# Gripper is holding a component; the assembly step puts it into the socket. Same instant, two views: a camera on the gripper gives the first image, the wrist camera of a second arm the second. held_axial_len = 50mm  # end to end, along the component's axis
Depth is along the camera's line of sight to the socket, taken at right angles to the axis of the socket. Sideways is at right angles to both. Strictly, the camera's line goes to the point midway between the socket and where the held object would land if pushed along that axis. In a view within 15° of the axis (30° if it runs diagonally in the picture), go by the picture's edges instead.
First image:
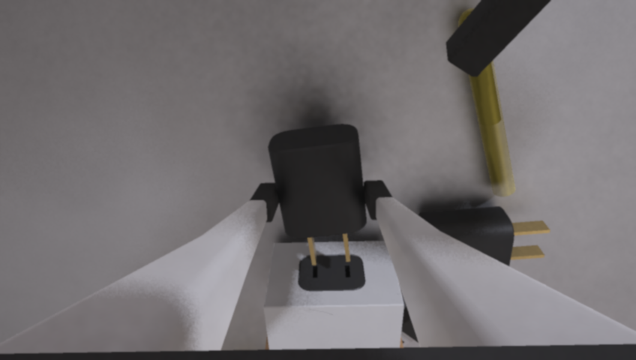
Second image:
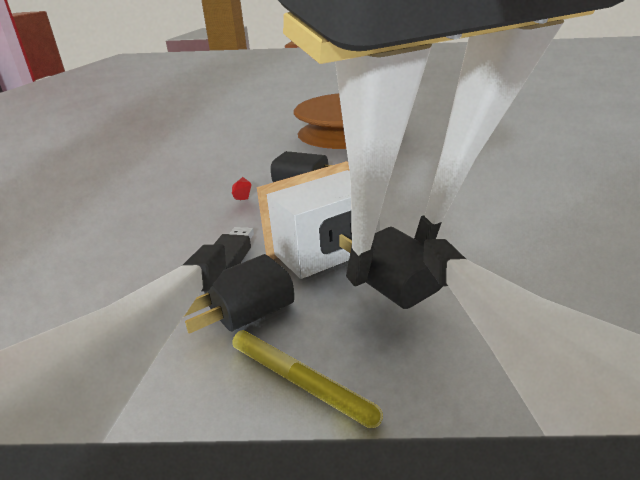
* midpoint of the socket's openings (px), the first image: (331, 271)
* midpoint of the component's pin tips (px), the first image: (331, 258)
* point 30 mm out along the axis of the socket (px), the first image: (330, 207)
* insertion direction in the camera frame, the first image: [0.03, 0.87, 0.50]
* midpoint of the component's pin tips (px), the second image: (350, 235)
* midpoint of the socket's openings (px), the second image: (341, 232)
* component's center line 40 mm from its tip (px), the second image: (409, 272)
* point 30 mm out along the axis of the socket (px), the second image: (377, 257)
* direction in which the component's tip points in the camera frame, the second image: [-0.60, -0.41, 0.68]
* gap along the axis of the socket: 8 mm
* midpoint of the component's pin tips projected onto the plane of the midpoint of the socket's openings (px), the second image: (341, 229)
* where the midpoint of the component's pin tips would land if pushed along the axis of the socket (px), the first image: (331, 274)

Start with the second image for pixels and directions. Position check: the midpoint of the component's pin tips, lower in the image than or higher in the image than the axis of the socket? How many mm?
higher, 1 mm

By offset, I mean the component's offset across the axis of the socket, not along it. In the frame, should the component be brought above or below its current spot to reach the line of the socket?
Below

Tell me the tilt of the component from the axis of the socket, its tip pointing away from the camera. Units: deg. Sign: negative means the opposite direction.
-6

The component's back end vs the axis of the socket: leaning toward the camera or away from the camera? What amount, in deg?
away, 6°

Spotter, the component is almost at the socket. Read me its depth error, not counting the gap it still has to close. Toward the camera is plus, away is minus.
+1 mm

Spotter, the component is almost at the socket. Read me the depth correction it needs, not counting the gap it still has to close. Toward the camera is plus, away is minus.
-1 mm
